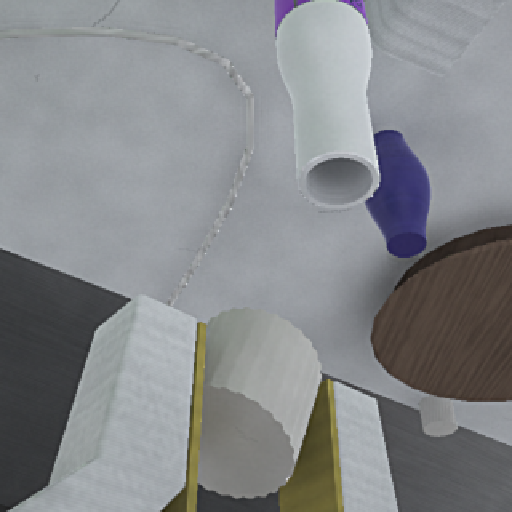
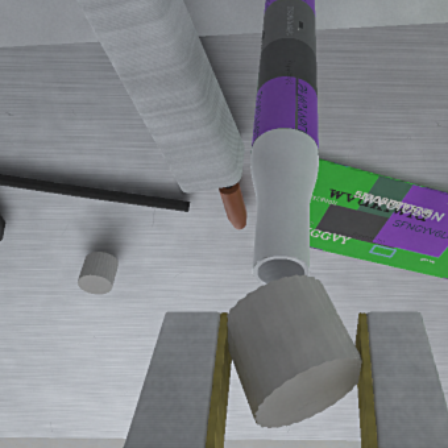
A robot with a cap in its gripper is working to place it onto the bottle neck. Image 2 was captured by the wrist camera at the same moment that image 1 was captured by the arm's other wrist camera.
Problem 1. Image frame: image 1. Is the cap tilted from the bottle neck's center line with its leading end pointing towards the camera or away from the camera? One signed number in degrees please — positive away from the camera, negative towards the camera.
19
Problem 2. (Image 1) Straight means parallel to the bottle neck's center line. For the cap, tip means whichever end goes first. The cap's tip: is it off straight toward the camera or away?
Away, by 19°.
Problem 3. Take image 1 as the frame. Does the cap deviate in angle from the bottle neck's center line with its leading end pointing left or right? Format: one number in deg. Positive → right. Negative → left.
15
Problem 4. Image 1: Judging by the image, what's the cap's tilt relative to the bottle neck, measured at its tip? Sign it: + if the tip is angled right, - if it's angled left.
15°
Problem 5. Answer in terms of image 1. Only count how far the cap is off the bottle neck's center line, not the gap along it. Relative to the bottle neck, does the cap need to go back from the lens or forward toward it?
Forward toward the lens, 12.5 mm.
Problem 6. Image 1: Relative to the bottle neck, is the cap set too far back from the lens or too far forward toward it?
Too far back from the lens, 12.5 mm.
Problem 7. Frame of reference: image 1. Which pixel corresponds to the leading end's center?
(258, 361)
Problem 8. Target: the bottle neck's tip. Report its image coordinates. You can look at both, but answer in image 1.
(338, 182)
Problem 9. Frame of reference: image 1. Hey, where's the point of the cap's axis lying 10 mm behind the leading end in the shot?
(233, 419)
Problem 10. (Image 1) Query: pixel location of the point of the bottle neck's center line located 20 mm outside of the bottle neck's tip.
(353, 309)
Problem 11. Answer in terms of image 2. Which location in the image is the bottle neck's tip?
(281, 272)
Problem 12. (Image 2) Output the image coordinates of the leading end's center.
(274, 310)
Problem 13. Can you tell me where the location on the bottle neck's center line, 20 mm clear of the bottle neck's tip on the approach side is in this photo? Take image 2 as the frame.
(277, 373)
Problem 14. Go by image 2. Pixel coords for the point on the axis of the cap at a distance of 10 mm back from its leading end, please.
(300, 370)
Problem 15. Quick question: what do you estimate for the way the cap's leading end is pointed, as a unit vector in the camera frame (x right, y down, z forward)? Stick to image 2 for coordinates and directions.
[-0.41, -0.64, 0.65]
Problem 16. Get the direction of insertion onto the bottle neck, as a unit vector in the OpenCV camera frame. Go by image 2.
[0.00, -0.67, 0.74]
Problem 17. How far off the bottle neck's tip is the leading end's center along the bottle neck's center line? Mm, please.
18.6 mm
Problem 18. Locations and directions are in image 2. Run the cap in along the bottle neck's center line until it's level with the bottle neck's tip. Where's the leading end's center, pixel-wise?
(278, 214)
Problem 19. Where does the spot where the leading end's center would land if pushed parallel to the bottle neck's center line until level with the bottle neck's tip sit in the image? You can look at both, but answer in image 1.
(258, 245)
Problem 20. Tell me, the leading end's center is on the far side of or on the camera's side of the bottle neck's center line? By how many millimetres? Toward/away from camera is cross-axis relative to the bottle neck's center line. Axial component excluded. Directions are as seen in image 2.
Camera's side, 17.0 mm
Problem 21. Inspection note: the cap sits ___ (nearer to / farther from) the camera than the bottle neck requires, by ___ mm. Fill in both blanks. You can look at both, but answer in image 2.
Nearer to, 17.0 mm
